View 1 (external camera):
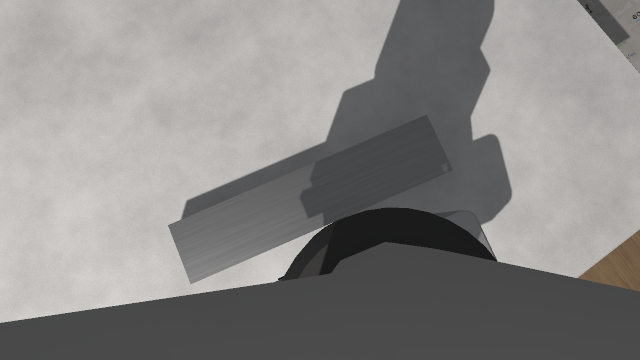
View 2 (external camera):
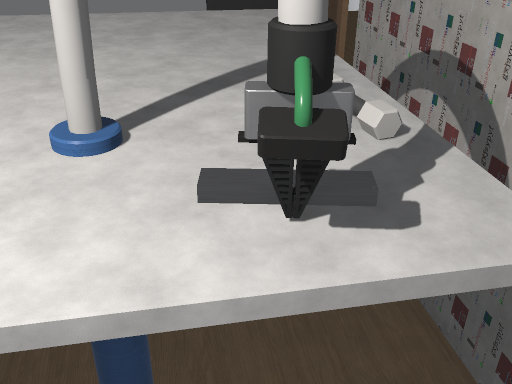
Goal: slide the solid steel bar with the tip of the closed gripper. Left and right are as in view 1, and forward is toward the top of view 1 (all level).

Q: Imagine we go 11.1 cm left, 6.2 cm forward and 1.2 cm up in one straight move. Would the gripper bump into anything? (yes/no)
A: yes
